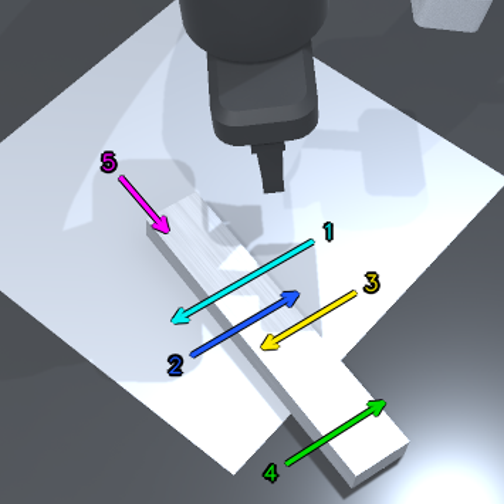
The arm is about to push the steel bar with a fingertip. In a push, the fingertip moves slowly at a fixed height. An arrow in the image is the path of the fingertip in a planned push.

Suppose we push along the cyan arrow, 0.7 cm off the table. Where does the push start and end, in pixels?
From (311, 241) to (174, 320)

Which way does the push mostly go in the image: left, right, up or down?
left

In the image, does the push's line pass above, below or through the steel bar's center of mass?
Above it

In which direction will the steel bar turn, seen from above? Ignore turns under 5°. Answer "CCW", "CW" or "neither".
CCW
